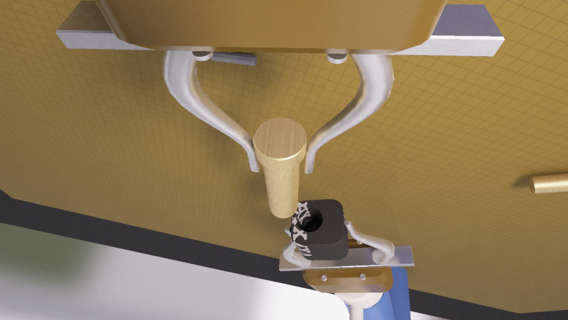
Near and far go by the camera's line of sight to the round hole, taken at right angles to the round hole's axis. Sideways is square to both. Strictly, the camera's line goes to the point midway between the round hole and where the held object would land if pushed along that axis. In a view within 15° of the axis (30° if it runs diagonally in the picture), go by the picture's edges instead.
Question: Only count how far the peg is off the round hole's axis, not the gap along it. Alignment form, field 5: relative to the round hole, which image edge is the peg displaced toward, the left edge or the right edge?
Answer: Left edge
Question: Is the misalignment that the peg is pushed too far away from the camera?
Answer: Yes
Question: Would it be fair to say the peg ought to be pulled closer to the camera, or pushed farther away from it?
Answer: pulled
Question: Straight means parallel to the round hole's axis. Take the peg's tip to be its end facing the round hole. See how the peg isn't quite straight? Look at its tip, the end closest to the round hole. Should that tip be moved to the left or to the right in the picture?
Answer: Right
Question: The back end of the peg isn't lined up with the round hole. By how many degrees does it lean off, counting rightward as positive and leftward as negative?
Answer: +11.5°
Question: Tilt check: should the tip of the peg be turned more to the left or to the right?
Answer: right
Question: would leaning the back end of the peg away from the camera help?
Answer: yes
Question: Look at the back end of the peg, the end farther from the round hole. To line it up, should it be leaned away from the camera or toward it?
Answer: Away
